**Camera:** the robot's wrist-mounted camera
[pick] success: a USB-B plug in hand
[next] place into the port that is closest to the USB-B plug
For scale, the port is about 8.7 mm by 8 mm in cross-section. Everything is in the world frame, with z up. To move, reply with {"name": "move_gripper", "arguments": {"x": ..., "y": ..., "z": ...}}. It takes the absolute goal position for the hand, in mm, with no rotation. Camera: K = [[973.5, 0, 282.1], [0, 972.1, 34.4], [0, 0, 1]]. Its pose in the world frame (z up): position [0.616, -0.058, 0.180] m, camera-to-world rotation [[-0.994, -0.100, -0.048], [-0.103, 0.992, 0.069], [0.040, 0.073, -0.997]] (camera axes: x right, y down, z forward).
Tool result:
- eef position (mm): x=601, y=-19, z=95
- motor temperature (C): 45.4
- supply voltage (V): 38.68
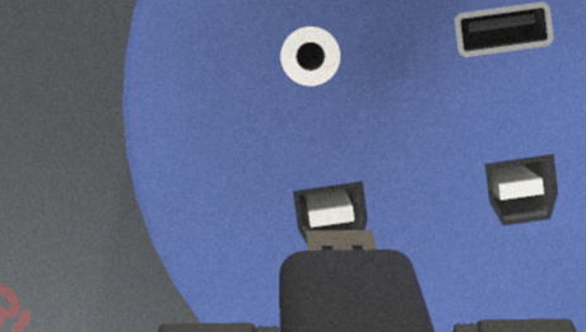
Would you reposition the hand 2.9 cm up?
{"name": "move_gripper", "arguments": {"x": 601, "y": -19, "z": 124}}
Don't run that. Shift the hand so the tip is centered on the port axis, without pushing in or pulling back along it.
{"name": "move_gripper", "arguments": {"x": 600, "y": -19, "z": 95}}
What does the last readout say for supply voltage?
38.68 V
